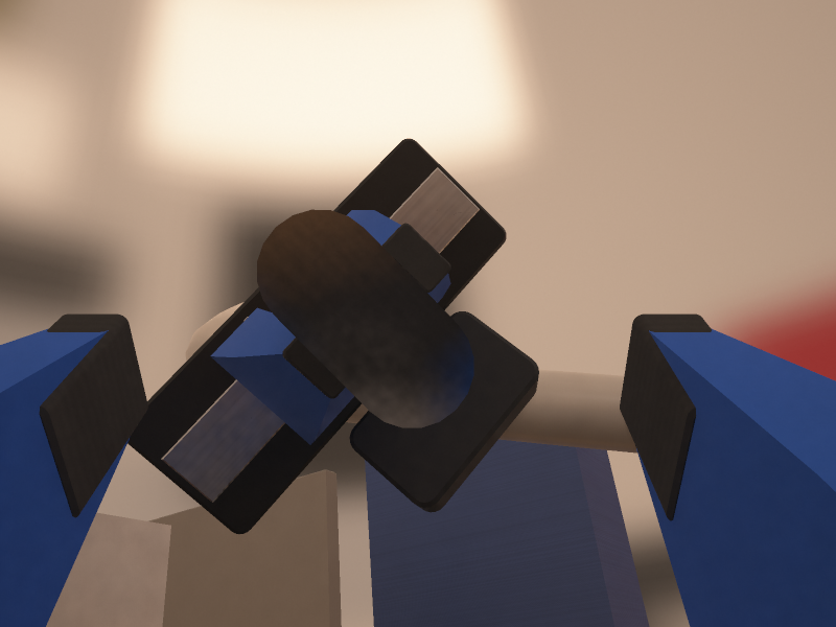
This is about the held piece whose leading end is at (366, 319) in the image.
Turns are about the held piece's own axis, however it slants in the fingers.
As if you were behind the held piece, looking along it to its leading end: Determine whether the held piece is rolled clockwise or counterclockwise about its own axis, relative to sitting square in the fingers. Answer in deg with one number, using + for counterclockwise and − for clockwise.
3.1
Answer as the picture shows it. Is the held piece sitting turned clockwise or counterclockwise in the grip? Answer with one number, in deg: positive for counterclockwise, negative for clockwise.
-3.1
